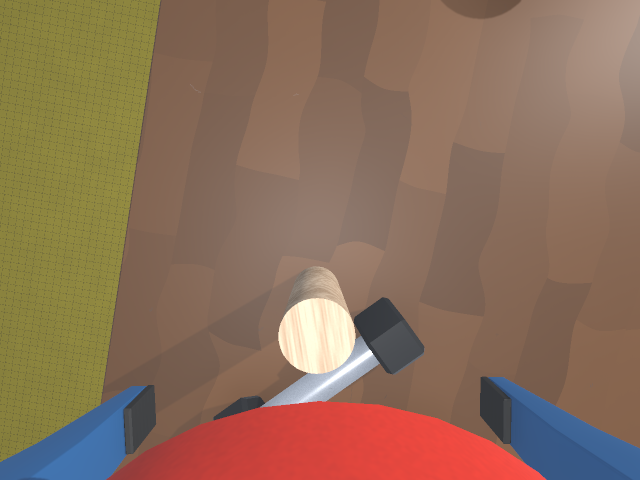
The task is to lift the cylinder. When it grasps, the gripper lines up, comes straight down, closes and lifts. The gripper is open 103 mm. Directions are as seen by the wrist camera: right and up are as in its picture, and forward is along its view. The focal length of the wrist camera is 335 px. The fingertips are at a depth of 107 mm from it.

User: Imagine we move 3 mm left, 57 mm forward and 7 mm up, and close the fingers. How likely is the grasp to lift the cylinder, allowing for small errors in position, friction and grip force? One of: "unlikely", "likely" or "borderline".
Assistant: borderline
